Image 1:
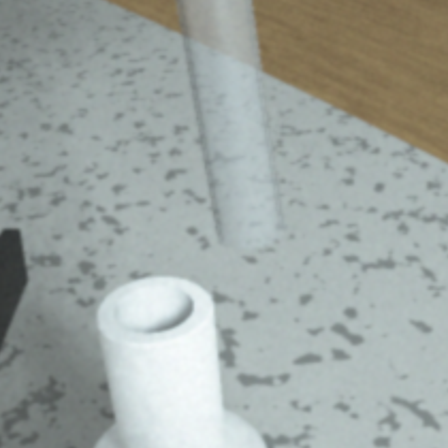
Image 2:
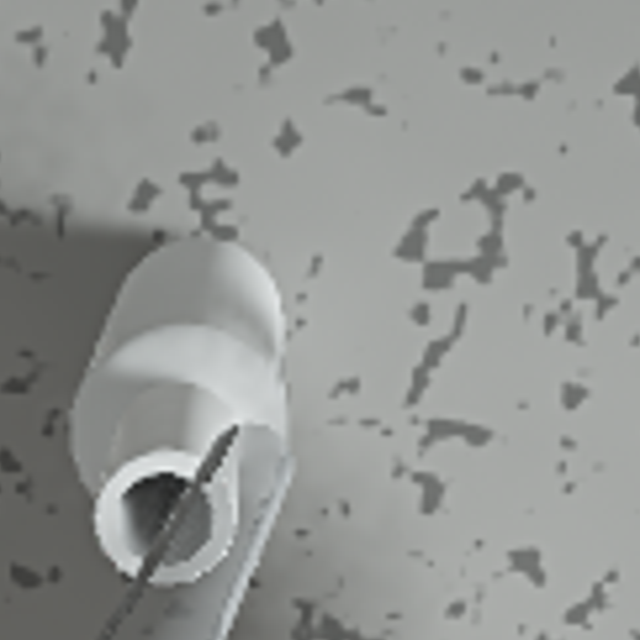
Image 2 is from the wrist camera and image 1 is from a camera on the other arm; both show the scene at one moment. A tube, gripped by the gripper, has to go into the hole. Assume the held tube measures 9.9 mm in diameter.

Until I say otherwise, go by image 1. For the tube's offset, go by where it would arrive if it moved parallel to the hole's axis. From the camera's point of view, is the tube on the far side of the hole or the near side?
The near side
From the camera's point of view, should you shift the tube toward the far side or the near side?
The far side
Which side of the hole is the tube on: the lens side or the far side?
the lens side
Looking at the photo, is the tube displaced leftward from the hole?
No
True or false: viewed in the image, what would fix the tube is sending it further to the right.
False
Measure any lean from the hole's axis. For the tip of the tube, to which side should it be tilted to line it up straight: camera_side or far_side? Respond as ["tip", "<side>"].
["tip", "far_side"]
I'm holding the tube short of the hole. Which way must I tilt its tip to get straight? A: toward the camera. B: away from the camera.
B
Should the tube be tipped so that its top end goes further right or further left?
right
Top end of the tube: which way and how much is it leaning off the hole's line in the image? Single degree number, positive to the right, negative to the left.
-4.9°
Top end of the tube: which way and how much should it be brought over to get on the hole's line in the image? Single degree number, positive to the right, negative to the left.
4.9°
